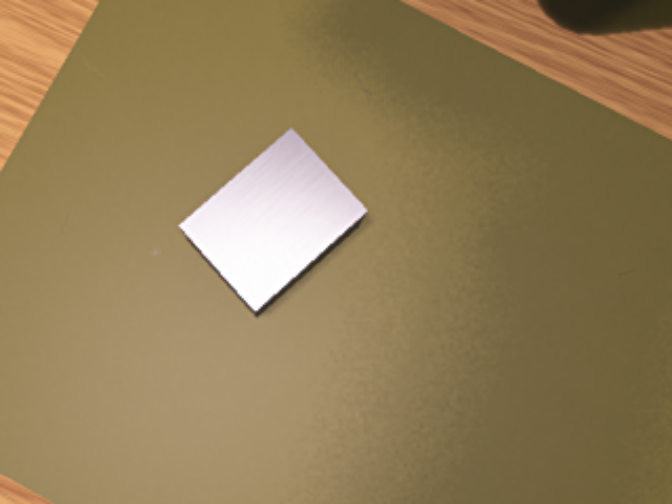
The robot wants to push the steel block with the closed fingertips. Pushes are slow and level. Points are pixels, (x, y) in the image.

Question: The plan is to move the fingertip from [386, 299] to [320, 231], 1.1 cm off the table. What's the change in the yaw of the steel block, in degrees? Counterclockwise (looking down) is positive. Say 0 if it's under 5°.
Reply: 24
